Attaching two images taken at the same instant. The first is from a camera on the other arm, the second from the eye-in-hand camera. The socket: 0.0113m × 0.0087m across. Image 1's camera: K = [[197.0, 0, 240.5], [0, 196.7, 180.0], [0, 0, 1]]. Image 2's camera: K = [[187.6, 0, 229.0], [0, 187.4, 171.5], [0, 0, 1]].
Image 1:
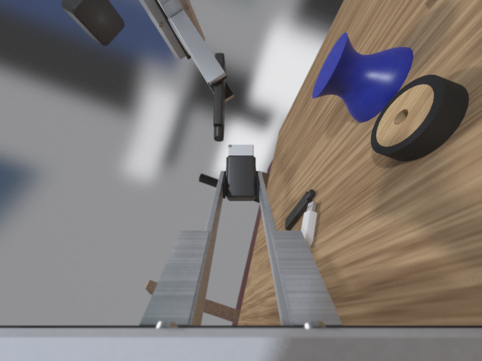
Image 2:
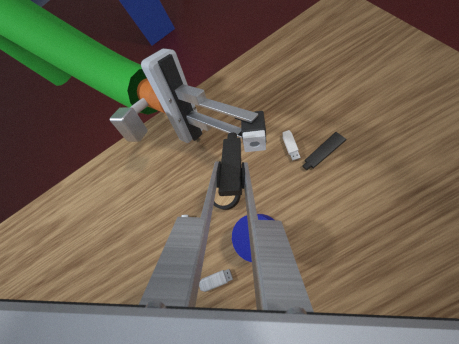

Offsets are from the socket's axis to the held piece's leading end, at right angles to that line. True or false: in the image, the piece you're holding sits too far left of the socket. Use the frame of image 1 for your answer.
True

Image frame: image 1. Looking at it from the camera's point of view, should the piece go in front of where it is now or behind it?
behind

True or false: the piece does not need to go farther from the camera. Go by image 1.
False
